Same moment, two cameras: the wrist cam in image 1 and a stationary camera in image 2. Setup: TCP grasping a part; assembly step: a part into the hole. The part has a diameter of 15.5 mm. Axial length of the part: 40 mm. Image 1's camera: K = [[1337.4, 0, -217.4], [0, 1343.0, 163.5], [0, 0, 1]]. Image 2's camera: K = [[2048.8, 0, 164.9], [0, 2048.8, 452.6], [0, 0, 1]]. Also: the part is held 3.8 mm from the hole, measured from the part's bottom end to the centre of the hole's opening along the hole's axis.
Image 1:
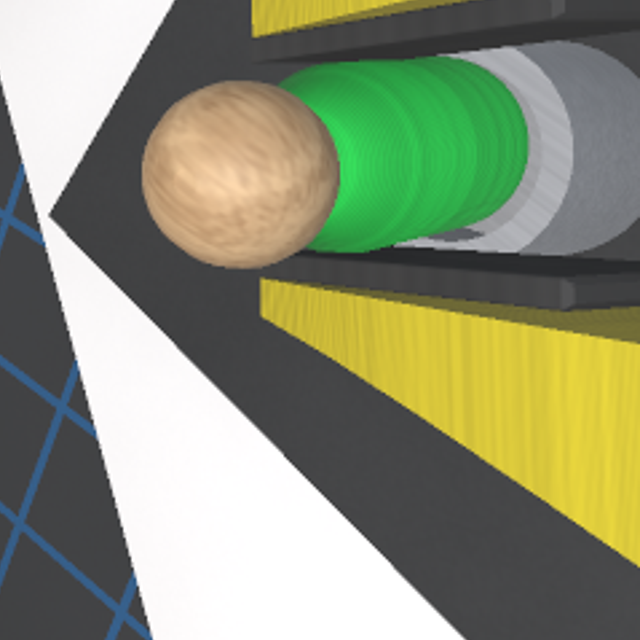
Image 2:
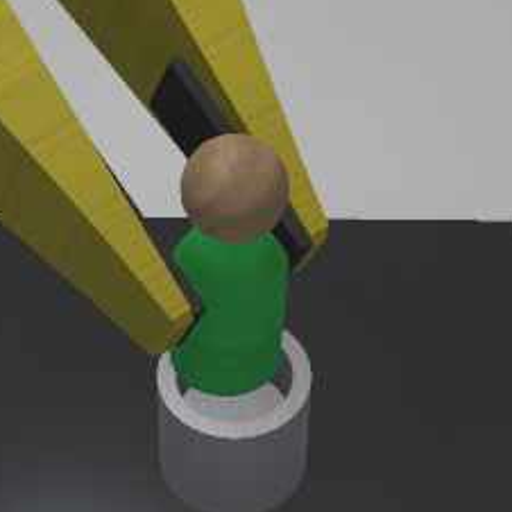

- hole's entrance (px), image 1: [446, 151]
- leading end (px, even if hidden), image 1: [439, 142]
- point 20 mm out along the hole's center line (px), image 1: [329, 154]
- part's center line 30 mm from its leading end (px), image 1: [258, 171]
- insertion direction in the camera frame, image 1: [0.79, -0.02, 0.62]
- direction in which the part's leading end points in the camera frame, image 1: [0.77, -0.08, 0.64]
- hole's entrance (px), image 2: [234, 374]
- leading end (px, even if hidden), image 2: [224, 355]
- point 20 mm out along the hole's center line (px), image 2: [235, 285]
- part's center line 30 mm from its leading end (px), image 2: [233, 203]
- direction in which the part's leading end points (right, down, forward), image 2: [-0.02, 0.61, 0.79]
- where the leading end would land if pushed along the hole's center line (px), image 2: [224, 371]
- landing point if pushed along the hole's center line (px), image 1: [459, 142]

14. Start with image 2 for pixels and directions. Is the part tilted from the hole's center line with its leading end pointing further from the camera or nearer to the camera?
nearer

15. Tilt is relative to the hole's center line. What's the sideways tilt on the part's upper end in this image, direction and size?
Right, 2°

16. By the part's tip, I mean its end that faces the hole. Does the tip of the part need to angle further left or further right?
Further right
